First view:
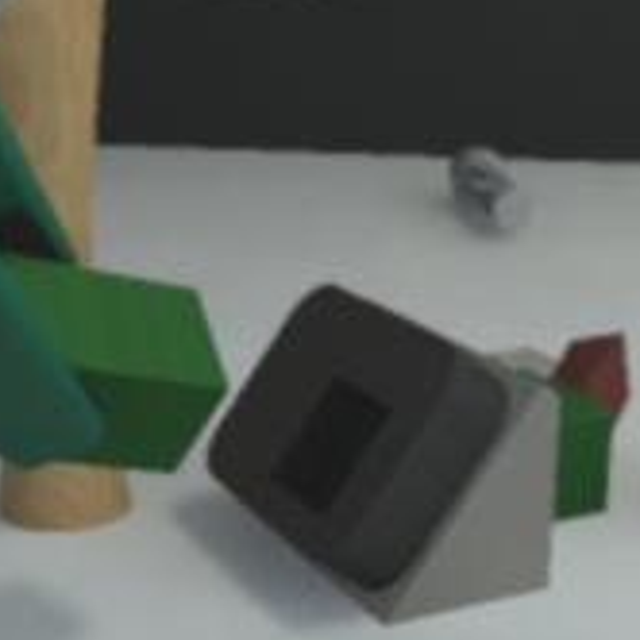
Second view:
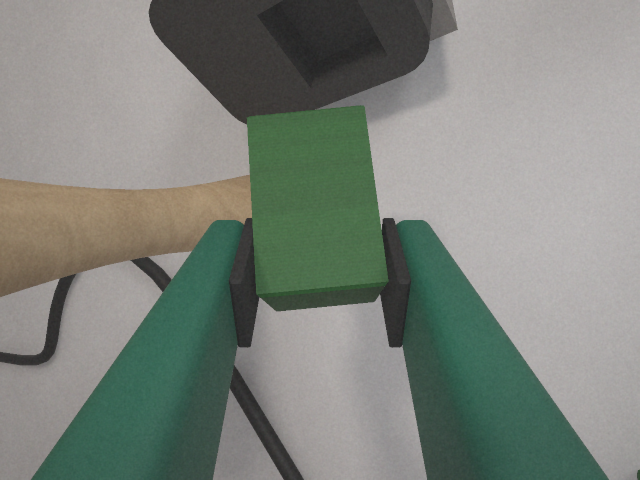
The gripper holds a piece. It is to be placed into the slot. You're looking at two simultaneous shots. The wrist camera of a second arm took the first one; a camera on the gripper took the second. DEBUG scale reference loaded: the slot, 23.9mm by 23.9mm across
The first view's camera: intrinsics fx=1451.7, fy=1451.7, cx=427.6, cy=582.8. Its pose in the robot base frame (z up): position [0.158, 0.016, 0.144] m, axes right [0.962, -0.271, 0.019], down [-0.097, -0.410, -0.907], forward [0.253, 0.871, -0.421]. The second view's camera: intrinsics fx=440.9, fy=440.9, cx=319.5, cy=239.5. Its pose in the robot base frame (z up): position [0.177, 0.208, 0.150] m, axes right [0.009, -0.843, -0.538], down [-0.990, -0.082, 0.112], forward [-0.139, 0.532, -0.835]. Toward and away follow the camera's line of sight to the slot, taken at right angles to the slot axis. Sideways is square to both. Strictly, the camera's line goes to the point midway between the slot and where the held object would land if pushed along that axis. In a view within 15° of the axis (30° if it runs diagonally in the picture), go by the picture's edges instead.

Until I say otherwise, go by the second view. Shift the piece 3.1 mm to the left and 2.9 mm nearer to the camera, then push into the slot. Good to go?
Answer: Not yet. Swing the piece's back end 19 degrees to the left and 12 degrees nearer to the camera, pivoting on its tip. Twist it 32 degrees anticlockwise, as seen from its back end. Then make that move, and push it straight in.
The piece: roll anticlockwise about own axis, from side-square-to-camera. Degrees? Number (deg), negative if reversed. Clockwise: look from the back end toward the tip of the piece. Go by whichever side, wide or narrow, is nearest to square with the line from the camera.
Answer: 1
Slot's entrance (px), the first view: [328, 444]
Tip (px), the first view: [187, 382]
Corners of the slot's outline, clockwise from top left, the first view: [335, 374], [392, 409], [320, 519], [267, 477]
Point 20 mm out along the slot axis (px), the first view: [248, 392]
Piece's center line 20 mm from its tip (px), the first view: [80, 367]
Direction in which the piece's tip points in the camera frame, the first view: [0.79, 0.04, 0.61]
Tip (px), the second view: [308, 137]
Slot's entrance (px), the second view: [323, 35]
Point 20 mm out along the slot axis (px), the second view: [307, 90]
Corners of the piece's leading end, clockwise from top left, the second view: [250, 116], [360, 105], [355, 155], [266, 164]
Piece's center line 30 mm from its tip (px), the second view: [321, 271]
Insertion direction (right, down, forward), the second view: [0.18, -0.84, 0.50]
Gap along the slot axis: 31.0 mm
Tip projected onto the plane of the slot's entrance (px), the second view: [332, 49]
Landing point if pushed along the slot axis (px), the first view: [315, 463]
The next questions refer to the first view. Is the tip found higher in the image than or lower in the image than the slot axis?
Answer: Lower
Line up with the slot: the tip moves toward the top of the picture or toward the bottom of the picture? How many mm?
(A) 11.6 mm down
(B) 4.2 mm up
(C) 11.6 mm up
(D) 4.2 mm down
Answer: B
